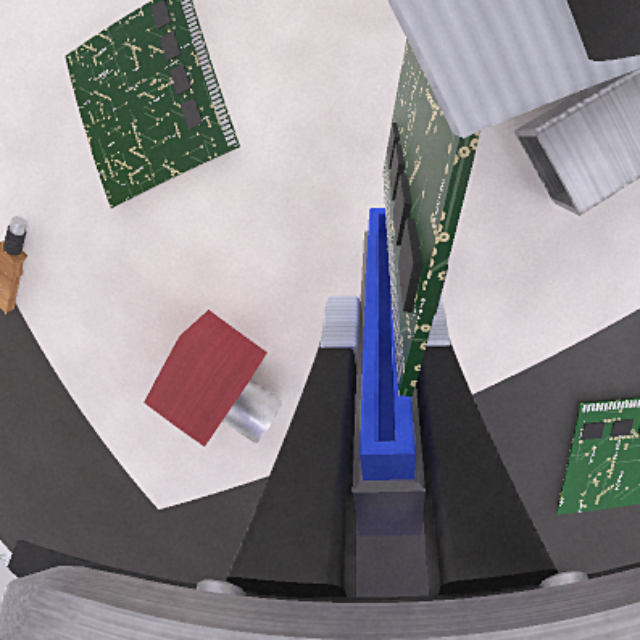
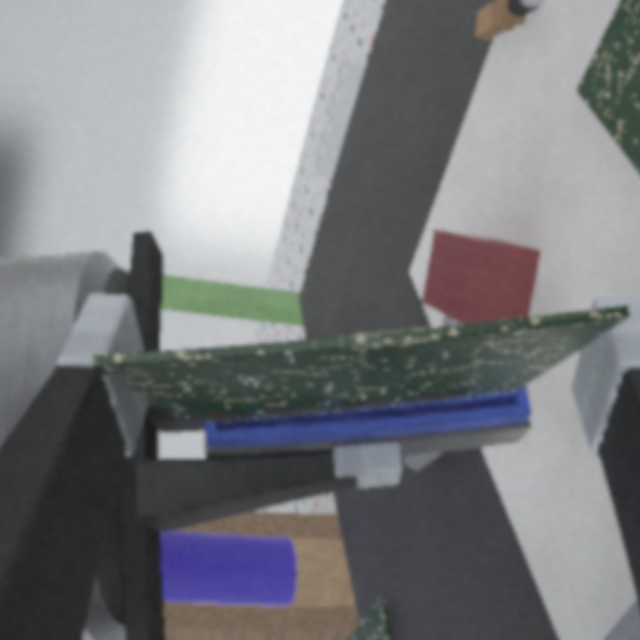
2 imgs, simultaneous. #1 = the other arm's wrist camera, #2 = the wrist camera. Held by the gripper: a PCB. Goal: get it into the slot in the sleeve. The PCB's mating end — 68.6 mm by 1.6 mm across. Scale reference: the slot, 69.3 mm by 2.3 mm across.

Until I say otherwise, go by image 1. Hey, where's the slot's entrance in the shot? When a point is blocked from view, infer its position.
(384, 291)
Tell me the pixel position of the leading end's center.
(392, 246)
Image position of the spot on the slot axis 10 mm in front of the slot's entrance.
(383, 245)
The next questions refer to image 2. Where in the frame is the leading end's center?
(354, 406)
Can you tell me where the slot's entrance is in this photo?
(369, 414)
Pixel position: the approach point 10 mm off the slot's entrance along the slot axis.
(370, 401)
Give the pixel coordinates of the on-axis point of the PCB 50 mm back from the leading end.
(363, 359)
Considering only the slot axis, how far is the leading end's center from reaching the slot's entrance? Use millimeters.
12 mm
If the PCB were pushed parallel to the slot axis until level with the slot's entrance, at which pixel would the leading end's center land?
(354, 421)
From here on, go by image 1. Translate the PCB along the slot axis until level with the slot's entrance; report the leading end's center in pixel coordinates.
(392, 301)
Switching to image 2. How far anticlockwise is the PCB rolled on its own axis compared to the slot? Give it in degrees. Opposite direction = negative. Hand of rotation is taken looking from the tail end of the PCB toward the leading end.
+1.2
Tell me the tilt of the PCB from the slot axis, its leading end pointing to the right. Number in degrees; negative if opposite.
-1.5
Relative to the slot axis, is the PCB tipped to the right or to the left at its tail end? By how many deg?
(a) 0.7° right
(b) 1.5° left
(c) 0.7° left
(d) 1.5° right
d
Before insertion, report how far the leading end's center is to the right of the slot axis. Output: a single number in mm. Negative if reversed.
-3
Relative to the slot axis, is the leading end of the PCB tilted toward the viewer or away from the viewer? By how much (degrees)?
Away, 9.1°
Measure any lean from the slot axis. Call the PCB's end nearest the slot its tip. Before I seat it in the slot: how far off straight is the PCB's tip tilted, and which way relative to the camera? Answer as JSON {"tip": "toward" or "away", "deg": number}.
{"tip": "away", "deg": 9.1}
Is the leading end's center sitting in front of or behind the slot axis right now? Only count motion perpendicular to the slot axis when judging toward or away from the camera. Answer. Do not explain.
In front
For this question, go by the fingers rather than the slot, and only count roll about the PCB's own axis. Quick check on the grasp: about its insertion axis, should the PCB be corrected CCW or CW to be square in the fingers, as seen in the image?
CW
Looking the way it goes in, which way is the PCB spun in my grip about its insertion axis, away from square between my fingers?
Counterclockwise
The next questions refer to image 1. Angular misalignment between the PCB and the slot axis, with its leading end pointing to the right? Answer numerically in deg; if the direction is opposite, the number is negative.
-9.2
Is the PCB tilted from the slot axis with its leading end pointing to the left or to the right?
Left
